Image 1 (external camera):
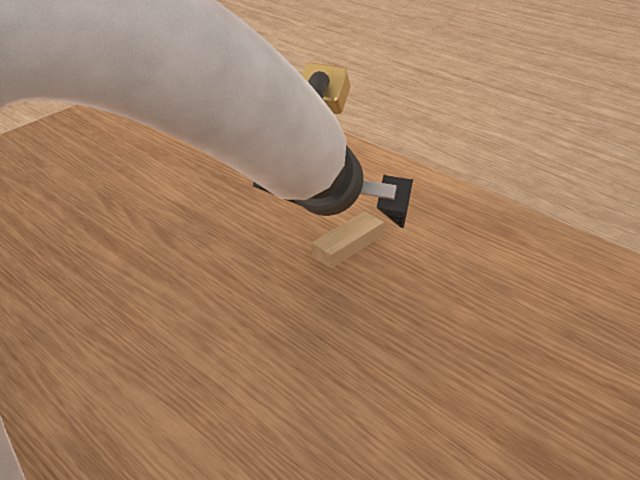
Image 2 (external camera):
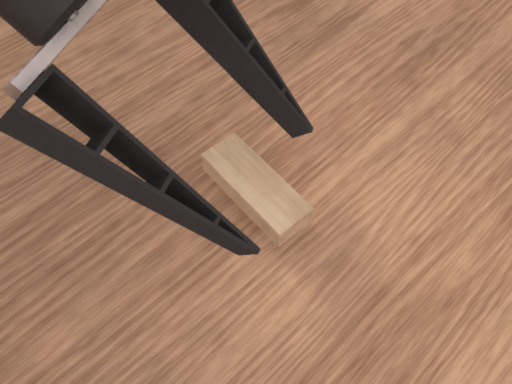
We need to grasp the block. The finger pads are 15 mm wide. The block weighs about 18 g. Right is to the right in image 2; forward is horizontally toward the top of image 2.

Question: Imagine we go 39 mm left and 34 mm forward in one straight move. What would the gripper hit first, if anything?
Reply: Nothing
